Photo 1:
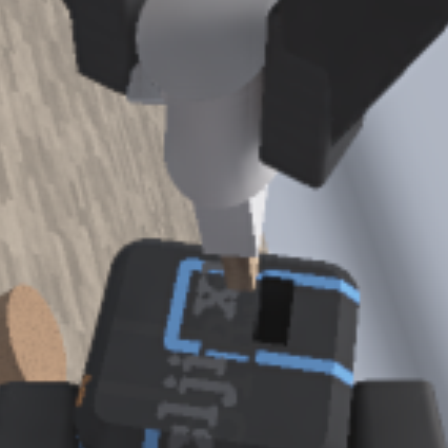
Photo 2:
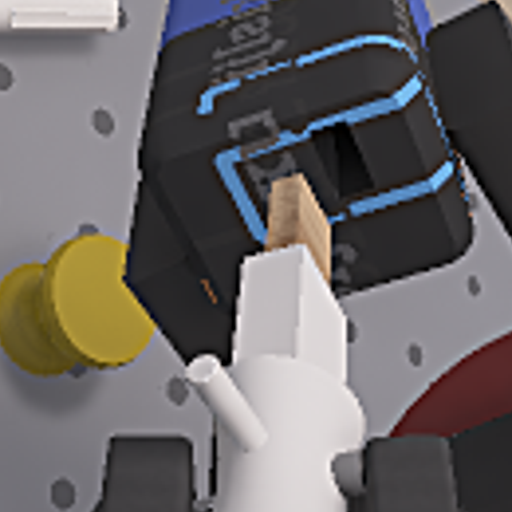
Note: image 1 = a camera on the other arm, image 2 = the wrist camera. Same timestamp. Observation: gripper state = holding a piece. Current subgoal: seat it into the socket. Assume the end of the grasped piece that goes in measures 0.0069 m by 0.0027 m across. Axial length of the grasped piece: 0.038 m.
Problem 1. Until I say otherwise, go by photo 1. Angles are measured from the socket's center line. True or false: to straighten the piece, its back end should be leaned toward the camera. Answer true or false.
false
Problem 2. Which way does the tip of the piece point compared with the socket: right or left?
Right
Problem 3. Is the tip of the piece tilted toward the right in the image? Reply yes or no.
yes
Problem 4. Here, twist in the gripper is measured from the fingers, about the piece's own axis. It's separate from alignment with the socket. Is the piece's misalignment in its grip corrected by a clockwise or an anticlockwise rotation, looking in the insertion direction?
Clockwise
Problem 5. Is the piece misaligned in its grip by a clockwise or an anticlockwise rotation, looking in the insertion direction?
Anticlockwise
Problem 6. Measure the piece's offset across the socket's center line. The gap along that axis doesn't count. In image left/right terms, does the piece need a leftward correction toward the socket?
No
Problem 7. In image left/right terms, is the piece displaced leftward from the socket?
Yes
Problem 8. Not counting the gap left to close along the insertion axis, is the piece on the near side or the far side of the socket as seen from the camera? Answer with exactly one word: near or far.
far
